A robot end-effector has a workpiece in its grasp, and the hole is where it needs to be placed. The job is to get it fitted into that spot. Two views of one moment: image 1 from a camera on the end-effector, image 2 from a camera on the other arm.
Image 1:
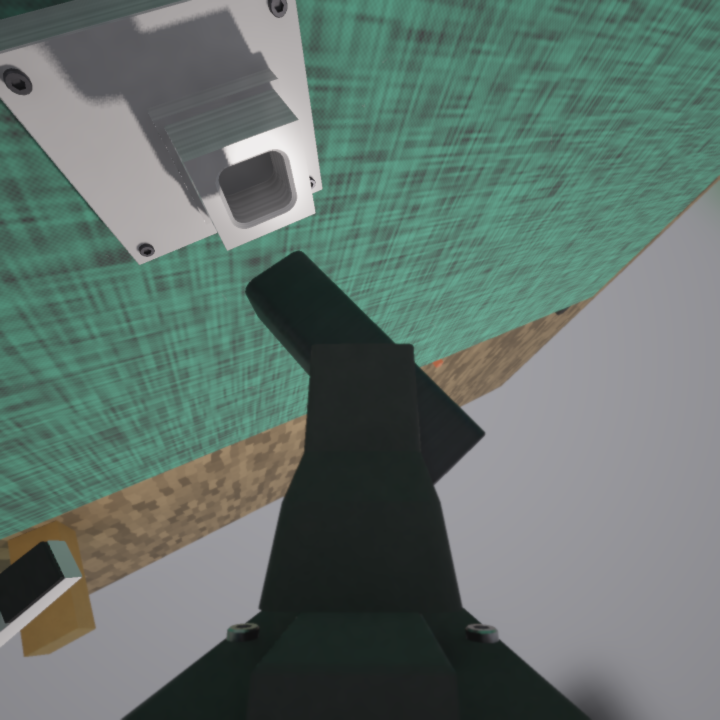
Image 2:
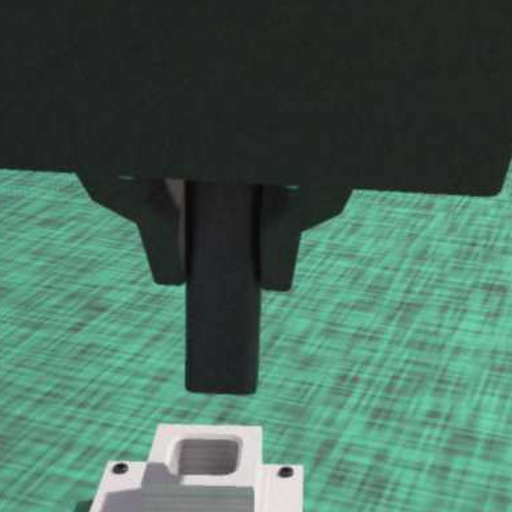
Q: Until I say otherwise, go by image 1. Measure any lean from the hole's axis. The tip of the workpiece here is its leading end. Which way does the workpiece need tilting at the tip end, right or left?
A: Right
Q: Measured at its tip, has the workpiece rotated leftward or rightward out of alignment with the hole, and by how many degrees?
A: Leftward, 11°
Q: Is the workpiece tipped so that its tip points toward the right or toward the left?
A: Its tip points toward the left.
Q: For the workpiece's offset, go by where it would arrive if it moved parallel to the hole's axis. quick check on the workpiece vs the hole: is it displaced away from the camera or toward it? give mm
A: away from the camera, 6 mm
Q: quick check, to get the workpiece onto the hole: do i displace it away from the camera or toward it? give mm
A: toward the camera, 6 mm
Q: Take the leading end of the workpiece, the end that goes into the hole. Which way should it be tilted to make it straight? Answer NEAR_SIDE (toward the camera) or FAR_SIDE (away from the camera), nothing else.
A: FAR_SIDE
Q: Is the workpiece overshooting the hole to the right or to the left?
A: left
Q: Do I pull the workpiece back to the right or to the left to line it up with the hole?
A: right
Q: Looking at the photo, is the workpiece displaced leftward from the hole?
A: Yes
